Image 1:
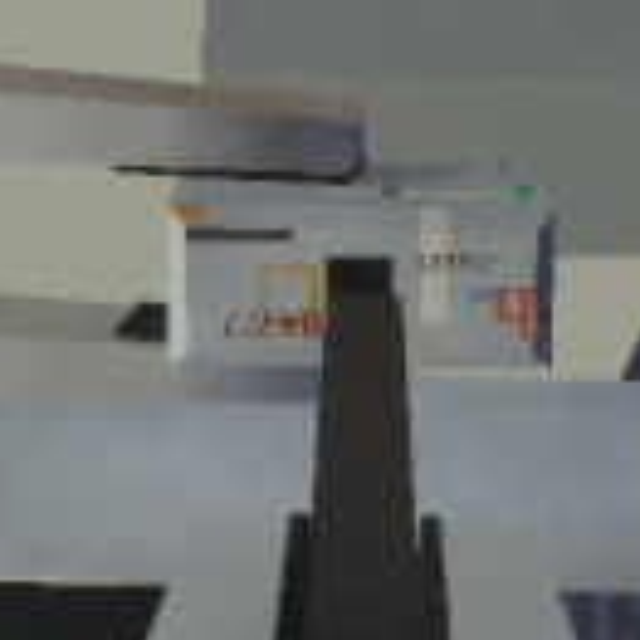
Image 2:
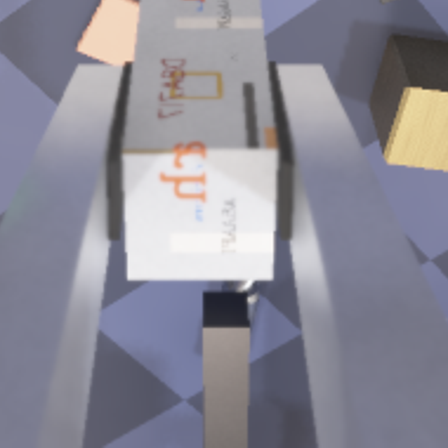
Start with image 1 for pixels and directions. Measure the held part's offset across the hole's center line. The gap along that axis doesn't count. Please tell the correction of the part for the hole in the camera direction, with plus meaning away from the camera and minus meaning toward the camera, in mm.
+4.1 mm
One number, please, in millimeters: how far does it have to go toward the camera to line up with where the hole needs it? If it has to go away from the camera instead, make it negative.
-4.1 mm
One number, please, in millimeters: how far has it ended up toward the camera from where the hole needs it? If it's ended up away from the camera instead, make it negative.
+4.1 mm
